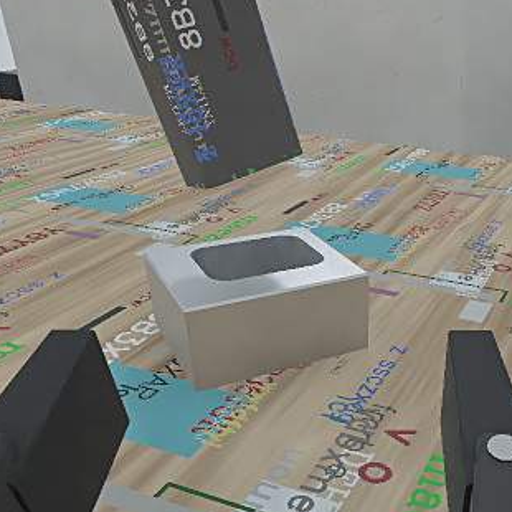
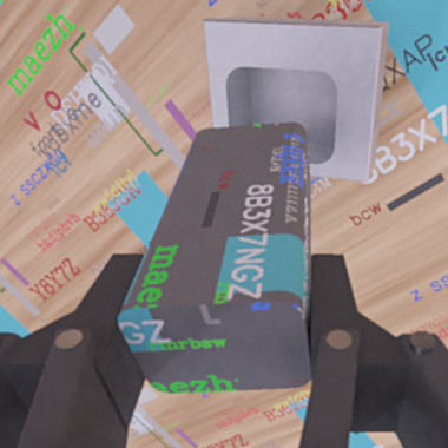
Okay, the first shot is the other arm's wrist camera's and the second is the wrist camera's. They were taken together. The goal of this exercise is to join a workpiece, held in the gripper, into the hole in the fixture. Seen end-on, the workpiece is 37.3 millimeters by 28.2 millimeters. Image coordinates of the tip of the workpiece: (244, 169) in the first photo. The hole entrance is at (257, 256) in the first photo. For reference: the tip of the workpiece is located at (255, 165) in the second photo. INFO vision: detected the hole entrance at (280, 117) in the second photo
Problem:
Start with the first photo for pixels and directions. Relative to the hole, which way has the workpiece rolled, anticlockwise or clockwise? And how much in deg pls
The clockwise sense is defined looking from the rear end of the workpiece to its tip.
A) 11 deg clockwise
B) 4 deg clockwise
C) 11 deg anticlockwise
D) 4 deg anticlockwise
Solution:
D

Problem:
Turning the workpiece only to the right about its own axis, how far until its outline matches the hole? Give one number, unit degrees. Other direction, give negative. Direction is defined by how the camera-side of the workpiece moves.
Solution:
-4

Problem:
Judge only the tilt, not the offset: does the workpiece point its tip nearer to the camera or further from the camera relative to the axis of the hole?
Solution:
Nearer

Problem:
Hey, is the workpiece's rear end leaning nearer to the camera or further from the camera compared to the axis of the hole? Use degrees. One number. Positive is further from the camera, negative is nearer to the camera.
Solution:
6

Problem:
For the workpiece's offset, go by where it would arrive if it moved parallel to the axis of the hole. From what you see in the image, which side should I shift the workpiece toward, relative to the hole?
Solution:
The right

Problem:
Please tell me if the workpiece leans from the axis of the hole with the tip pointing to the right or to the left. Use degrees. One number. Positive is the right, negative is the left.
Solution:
15

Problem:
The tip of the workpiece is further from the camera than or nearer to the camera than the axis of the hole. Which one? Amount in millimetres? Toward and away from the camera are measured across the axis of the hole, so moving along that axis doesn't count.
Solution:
10.0 mm further

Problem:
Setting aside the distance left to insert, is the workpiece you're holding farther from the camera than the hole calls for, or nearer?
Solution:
Farther

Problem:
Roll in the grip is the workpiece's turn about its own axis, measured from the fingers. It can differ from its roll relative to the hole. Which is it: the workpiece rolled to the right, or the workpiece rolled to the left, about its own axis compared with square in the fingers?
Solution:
Right
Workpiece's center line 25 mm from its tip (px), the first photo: (217, 94)
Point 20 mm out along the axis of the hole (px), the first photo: (252, 200)
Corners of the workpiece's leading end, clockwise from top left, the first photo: (183, 185), (273, 152), (307, 152), (209, 189)
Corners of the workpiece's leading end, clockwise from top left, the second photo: (191, 129), (306, 120), (312, 197), (210, 203)
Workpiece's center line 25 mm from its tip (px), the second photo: (247, 204)
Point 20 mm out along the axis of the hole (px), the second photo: (265, 129)
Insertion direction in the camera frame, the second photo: [0.22, -0.52, 0.83]
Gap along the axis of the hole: 28.1 mm
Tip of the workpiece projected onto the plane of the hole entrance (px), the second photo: (277, 143)
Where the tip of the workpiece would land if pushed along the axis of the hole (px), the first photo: (250, 246)

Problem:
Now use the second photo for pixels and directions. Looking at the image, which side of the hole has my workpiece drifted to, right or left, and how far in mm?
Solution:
Left, 1.5 mm
